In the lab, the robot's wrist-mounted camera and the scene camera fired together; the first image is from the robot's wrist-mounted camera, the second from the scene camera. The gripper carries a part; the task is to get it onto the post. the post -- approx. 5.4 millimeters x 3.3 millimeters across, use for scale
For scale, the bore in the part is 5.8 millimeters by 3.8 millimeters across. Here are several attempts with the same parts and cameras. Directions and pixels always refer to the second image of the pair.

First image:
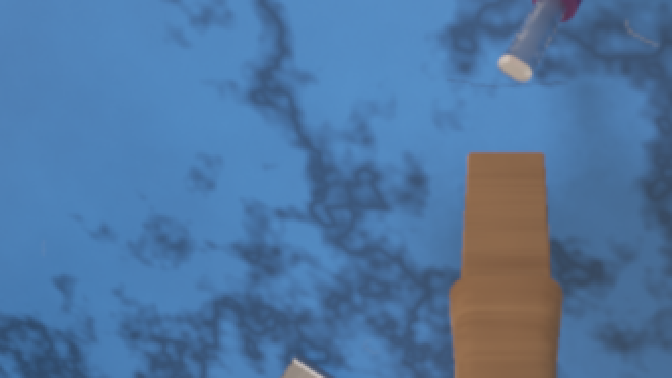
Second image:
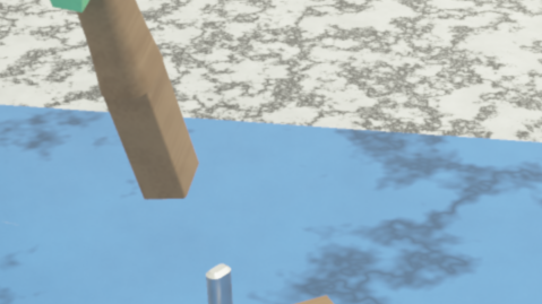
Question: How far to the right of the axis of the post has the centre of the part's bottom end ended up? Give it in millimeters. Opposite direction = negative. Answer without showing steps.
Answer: -7.1
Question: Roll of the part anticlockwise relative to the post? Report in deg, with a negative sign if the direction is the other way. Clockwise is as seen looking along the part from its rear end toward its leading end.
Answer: 27.4
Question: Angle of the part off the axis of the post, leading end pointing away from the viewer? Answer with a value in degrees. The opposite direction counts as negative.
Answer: 10.5
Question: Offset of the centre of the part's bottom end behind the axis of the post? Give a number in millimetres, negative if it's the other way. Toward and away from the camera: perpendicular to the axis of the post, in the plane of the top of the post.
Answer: -1.7
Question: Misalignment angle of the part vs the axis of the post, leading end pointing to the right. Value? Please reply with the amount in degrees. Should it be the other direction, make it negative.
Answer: 11.9
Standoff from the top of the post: 20.4 mm

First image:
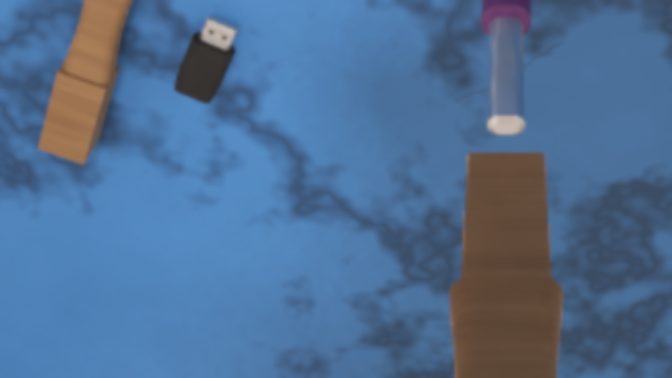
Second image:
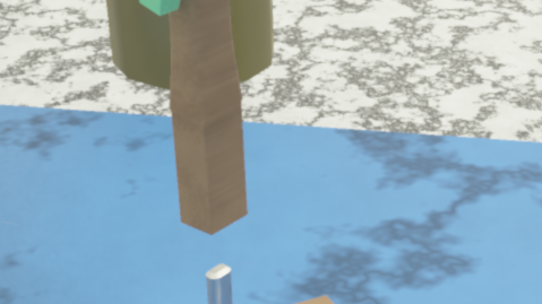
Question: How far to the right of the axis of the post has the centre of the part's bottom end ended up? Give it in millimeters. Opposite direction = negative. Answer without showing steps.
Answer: 0.0
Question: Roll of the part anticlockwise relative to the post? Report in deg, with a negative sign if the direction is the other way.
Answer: 0.0
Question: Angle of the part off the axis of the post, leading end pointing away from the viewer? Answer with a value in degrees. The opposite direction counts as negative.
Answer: 0.0
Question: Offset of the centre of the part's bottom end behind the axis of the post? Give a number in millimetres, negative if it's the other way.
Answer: 0.0
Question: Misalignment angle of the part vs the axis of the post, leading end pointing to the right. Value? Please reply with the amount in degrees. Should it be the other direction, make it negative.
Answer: 0.0
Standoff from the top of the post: 11.0 mm

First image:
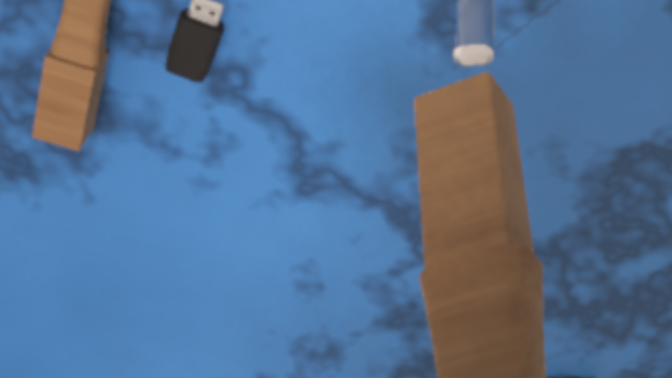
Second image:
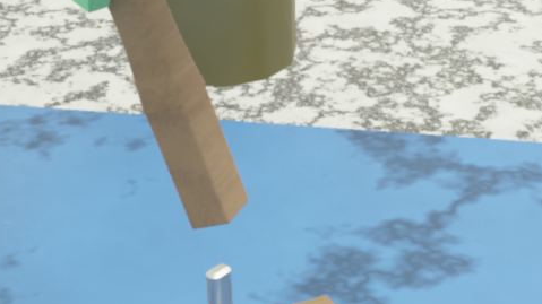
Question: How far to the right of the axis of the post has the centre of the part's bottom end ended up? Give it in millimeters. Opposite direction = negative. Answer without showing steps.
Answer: 1.3
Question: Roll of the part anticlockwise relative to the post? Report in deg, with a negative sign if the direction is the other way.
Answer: 21.0
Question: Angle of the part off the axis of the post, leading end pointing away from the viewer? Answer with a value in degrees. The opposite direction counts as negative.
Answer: -9.7
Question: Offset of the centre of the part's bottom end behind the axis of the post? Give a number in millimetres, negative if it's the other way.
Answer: -0.3
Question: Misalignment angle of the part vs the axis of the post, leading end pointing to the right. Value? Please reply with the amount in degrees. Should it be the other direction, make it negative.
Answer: 16.6
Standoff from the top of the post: 11.9 mm
